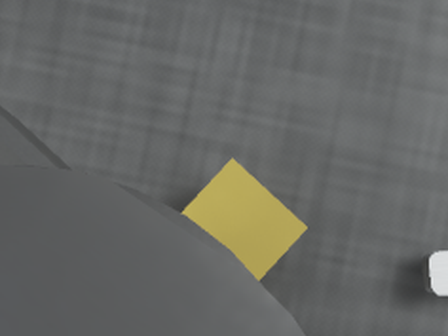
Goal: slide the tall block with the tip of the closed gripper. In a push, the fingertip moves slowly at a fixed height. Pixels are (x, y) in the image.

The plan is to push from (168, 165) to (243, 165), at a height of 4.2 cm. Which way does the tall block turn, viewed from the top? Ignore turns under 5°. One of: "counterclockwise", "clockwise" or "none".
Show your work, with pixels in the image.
In the image, it goes mostly right.
The center of mass is at (231, 234).
The push's line passes above the center of mass.
Pushing right, above the center of mass, turns it clockwise.
Answer: clockwise
